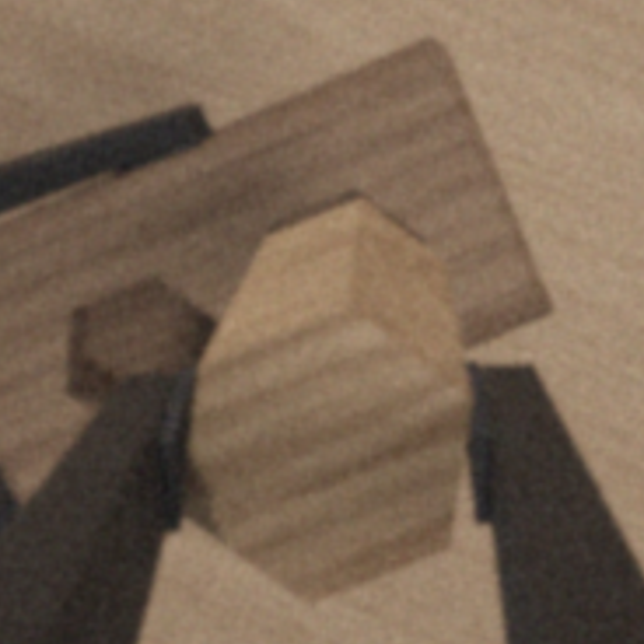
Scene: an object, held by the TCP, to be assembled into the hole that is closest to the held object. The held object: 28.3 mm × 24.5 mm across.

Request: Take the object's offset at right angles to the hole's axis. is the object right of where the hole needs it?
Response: no
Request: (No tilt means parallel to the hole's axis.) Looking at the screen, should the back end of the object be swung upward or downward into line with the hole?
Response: downward
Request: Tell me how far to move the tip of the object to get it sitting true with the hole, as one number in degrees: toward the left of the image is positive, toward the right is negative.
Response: 4°
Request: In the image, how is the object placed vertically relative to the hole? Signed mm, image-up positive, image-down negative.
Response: +8.1 mm
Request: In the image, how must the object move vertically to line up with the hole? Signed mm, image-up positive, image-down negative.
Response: -8.1 mm
